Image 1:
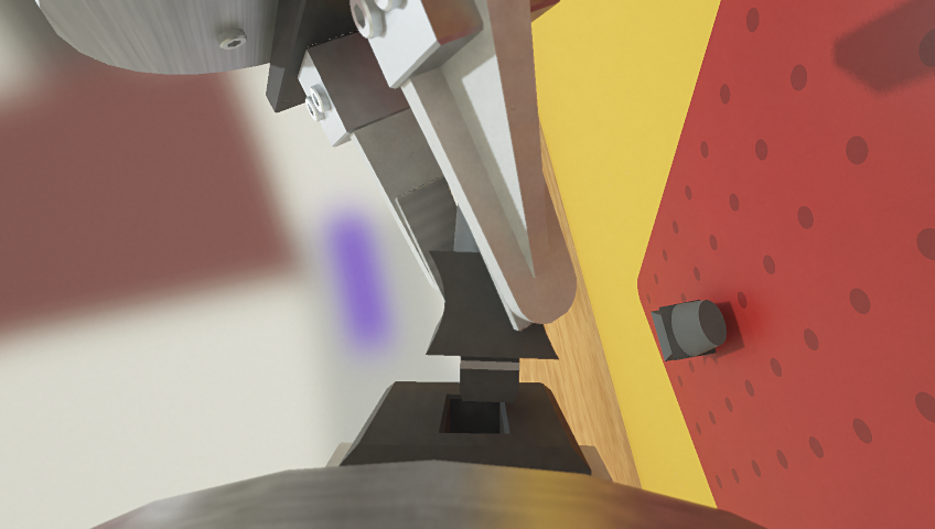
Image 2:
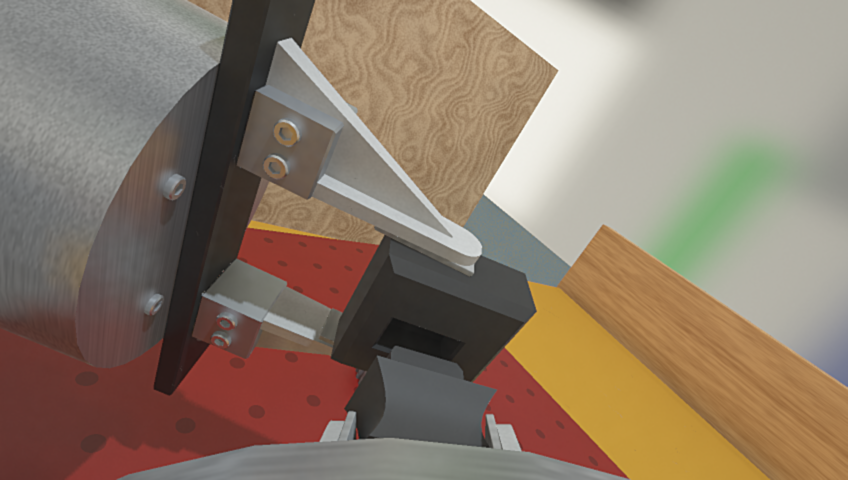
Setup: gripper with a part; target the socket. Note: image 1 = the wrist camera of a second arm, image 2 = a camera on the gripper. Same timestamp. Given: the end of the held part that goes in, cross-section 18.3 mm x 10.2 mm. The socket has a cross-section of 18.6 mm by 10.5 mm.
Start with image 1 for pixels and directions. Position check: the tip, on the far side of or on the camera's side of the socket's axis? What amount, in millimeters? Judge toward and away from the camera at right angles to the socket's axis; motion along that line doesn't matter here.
far side, 1 mm

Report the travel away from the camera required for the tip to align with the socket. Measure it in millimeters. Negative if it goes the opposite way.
-1

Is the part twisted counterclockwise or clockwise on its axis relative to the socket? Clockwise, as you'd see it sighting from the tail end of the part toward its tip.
counterclockwise

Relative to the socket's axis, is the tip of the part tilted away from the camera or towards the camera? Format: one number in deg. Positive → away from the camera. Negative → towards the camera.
-1

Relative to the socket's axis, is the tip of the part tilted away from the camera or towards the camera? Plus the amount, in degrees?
towards, 1°

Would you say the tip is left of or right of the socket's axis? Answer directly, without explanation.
right

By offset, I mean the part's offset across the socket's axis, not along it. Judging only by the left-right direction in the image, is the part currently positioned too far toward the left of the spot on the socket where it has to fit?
No

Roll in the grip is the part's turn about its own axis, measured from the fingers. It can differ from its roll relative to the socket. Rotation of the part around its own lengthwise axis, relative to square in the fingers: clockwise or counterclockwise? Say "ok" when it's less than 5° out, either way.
clockwise

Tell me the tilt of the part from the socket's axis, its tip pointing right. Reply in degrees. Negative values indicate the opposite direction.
-2

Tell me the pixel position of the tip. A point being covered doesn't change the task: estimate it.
(485, 388)

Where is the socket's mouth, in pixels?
(474, 411)

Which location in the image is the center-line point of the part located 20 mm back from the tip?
(489, 283)

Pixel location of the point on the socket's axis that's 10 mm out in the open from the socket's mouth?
(474, 359)

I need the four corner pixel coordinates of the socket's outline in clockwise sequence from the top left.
(449, 395), (499, 395), (505, 432), (443, 431)

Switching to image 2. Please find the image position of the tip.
(418, 365)

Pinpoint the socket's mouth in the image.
(418, 345)

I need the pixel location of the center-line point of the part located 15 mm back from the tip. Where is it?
(418, 424)

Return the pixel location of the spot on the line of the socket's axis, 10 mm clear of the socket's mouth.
(418, 379)

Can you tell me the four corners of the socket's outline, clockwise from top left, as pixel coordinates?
(392, 319), (461, 343), (441, 368), (375, 346)

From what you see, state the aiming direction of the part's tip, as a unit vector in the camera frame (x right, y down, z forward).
[0.01, -0.61, 0.79]

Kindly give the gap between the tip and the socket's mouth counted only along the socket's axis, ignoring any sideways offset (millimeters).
4 mm

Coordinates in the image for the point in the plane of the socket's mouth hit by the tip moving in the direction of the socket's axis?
(419, 352)

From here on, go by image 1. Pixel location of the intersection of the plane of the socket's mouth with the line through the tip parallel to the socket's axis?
(485, 409)
